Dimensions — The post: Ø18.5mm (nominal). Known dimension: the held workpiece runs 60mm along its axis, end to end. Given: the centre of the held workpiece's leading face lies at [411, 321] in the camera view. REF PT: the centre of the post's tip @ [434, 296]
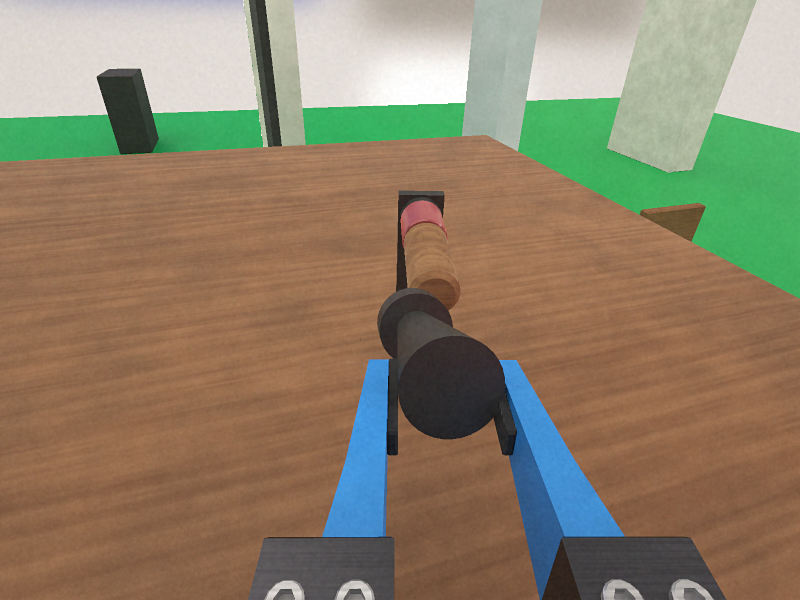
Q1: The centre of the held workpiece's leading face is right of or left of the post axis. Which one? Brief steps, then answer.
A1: Leading end at [411, 321], post at [434, 296]
Gap along the axis ≈ 10.8 mm
Pushed straight on, it lands at [409, 303]
Its miss has a component of 25.9 px left
Scale that way ≈ 2.85 px/mm
Offset = 25.9 / 2.85 = 9.1 mm
Answer: left

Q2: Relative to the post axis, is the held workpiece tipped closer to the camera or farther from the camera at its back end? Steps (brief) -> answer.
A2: Leading end at [411, 321]
50 mm back along its center line: [442, 372]
If it were straight, that would be at [422, 444]
The difference has a component of 55.4 px closer to the camera
At about 3.01 px/mm, that's 55.4 / 3.01 = 18.4 mm
Its back end leans asin(18.4 / 50) = 22° that way, so its leading end points farther from the camera
Answer: closer

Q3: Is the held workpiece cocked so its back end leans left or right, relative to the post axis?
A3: right

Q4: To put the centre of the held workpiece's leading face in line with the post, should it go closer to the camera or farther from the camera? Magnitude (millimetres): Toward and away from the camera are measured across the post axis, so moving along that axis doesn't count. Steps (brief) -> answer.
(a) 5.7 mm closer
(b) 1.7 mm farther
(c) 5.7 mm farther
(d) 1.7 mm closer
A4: Leading end at [411, 321], post at [434, 296]
Gap along the axis ≈ 10.8 mm
Pushed straight on, it lands at [409, 303]
Its miss has a component of 4.1 px farther from the camera
Scale that way ≈ 2.37 px/mm
Offset = 4.1 / 2.37 = 1.7 mm
Answer: d
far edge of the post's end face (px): [436, 313]
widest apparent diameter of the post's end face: 41 px
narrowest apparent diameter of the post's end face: 34 px
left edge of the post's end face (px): [414, 299]
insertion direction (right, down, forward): [-0.03, -0.55, 0.84]
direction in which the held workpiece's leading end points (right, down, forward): [-0.11, -0.18, 0.98]
